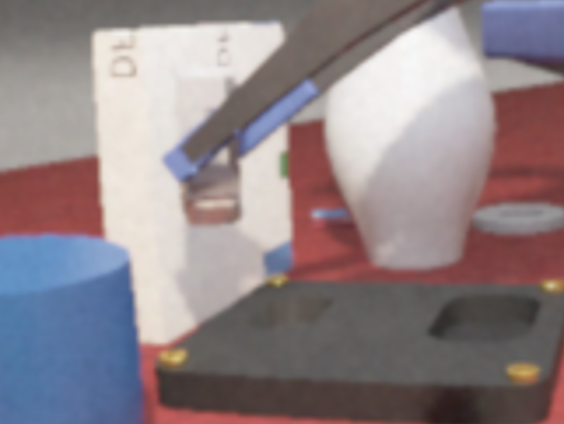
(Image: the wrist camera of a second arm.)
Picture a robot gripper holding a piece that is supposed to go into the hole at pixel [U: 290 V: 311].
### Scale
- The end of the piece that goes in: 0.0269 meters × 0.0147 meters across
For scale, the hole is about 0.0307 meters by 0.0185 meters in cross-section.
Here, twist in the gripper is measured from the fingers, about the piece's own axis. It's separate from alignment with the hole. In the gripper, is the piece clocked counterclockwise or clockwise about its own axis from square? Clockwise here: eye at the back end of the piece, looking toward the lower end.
Counterclockwise
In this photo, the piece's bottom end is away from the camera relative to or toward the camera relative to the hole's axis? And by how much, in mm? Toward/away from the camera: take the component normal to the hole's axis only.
Hard to tell from this view: probably between 10.0 mm toward and 5.0 mm away. I'd look again from closer, or from another side.
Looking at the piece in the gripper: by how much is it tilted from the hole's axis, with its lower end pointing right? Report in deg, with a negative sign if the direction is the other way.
0
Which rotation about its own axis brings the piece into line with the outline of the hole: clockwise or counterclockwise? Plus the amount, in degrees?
28° clockwise
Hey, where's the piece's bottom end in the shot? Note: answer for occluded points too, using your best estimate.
[210, 214]
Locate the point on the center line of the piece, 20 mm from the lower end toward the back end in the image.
[206, 136]
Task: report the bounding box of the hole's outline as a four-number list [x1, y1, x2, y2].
[246, 296, 333, 328]
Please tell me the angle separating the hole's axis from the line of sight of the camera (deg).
74
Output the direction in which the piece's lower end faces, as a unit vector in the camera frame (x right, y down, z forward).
[0.01, 0.99, 0.12]
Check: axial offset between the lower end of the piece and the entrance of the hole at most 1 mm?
No
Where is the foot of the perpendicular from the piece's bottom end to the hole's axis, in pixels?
[283, 205]
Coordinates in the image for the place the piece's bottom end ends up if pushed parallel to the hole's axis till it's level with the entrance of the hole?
[219, 324]
